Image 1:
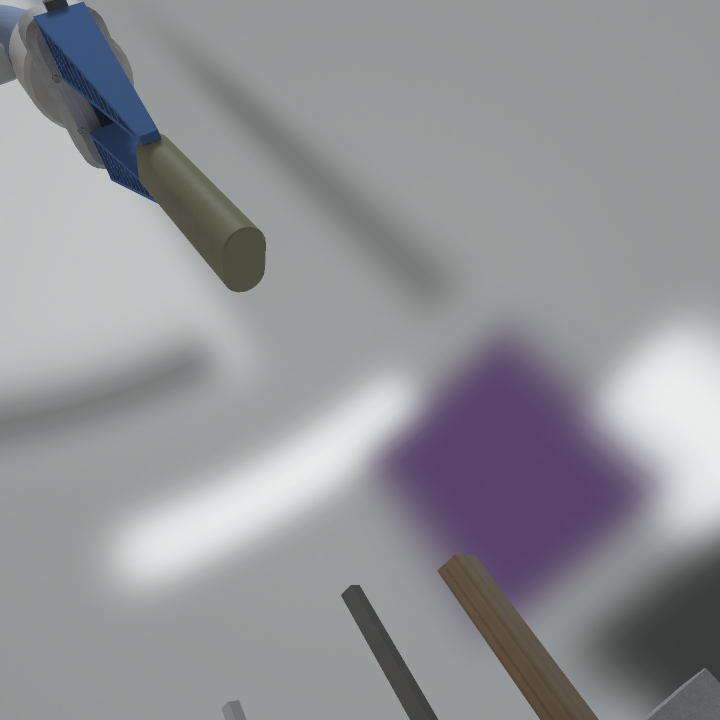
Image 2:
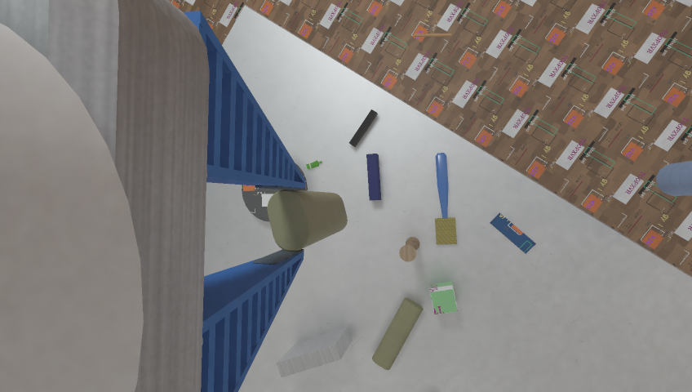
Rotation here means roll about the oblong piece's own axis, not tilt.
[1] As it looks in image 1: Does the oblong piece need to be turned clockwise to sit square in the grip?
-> No
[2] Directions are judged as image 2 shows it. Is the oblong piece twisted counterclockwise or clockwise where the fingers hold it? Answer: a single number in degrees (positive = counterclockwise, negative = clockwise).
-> 16
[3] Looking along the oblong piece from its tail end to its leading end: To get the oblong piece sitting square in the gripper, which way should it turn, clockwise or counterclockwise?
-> Clockwise
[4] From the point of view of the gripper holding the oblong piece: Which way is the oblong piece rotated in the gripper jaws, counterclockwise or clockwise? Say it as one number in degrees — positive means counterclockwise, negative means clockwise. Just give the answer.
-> 16
